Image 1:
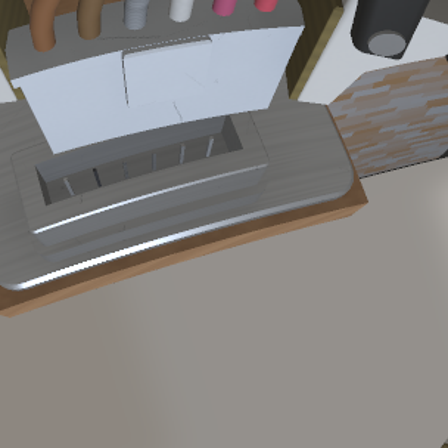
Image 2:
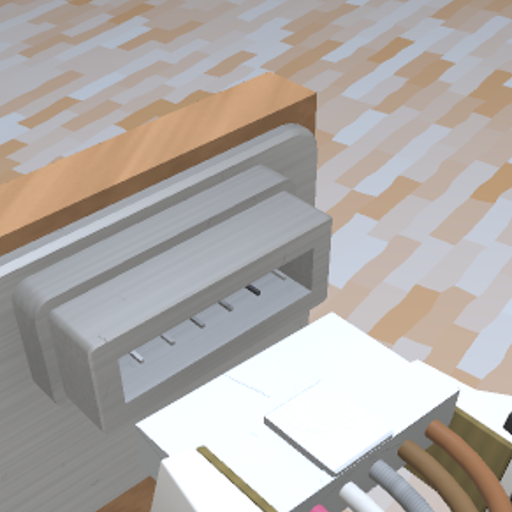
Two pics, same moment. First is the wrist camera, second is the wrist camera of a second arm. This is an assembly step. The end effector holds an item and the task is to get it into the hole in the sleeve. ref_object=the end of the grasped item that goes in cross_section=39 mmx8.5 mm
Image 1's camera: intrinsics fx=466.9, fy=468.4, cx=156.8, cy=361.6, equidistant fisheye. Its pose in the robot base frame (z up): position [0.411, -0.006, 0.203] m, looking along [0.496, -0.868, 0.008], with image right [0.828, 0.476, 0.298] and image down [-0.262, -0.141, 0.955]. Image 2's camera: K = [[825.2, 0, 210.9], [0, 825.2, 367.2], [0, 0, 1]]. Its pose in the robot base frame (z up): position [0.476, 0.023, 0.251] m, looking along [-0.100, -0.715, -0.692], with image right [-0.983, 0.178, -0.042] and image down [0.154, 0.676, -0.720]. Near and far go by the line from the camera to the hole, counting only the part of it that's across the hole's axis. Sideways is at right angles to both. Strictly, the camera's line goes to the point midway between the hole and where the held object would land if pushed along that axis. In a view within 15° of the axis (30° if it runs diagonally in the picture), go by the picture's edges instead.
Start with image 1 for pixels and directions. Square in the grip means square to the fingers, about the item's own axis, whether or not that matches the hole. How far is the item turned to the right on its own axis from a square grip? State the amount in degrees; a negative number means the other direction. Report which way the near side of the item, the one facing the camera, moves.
14.4

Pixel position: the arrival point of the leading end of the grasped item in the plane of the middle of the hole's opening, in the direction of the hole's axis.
[156, 130]

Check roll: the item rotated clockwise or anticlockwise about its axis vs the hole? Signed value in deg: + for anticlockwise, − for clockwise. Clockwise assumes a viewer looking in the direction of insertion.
-2.9

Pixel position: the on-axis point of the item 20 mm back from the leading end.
[157, 39]

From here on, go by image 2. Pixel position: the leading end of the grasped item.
[239, 383]

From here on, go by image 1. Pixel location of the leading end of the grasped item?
[156, 107]

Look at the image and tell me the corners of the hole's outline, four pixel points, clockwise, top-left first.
[34, 164], [227, 110], [243, 149], [45, 206]

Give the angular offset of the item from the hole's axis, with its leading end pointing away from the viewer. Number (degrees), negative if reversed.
0.0

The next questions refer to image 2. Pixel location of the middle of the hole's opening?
[223, 322]

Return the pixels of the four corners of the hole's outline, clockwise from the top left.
[118, 359], [313, 247], [311, 291], [125, 403]

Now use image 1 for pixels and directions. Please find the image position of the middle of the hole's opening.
[138, 153]

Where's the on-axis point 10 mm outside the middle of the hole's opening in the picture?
[136, 129]

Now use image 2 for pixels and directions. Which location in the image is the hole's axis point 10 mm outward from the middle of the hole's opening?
[266, 353]

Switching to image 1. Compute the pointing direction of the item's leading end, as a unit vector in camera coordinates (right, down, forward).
[0.00, -0.01, 1.00]

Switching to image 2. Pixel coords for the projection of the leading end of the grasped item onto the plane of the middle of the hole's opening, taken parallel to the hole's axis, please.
[201, 353]

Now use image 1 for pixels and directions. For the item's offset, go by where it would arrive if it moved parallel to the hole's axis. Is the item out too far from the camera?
Yes

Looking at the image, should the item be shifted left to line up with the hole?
Yes
